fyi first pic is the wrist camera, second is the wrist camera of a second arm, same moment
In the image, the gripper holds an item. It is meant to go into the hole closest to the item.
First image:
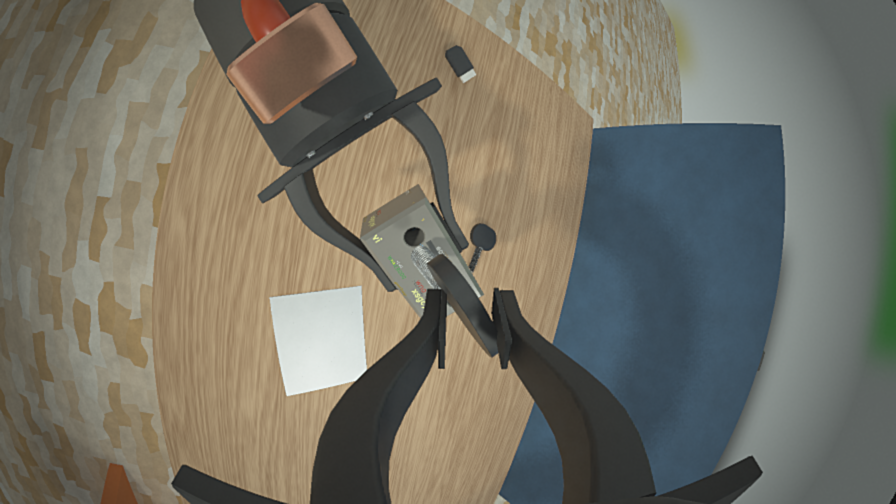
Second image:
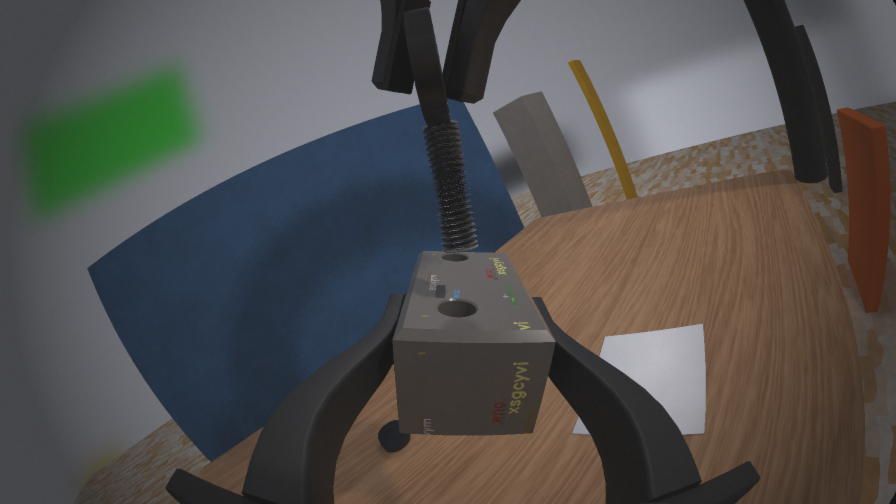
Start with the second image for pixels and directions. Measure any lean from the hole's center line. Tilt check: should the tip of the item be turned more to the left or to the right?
left
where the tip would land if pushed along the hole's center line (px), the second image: [458, 302]
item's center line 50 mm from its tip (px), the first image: [468, 310]
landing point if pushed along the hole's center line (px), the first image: [416, 242]
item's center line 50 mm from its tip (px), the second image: [430, 70]
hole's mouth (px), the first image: [414, 237]
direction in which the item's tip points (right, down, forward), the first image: [-0.40, -0.37, 0.84]
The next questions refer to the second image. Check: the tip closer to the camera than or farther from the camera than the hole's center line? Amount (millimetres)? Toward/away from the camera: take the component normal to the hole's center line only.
farther, 3.0 mm
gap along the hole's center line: 16.0 mm
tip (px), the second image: [460, 248]
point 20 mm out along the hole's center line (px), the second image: [460, 237]
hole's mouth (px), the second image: [457, 307]
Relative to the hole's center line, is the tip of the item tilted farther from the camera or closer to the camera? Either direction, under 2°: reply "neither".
closer
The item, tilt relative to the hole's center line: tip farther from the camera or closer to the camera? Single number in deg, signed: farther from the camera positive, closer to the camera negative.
-6.1
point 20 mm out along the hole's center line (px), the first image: [418, 252]
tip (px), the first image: [420, 254]
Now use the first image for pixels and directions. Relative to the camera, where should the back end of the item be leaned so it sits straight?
Toward the camera
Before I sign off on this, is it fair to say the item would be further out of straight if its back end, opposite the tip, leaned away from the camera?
Yes
